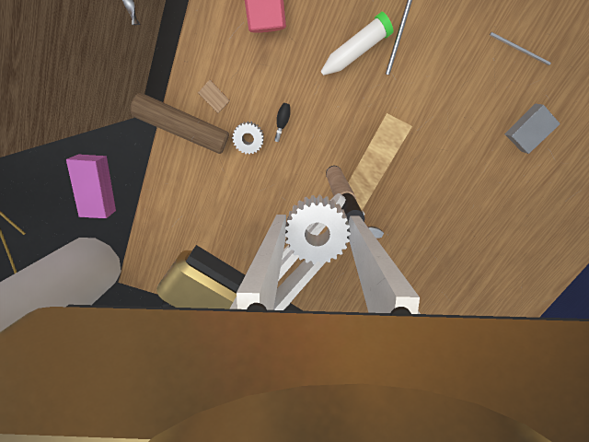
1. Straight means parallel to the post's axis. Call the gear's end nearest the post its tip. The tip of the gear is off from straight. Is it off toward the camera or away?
away
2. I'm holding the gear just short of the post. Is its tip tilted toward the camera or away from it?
Away from the camera.
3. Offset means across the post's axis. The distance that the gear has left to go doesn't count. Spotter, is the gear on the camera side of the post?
Yes
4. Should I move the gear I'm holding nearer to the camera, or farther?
I should move it farther.
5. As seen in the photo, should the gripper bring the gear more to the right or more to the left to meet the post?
It should bring it more to the right.
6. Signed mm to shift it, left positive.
-22 mm
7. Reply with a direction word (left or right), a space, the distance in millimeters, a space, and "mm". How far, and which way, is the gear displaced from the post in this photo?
left 22 mm
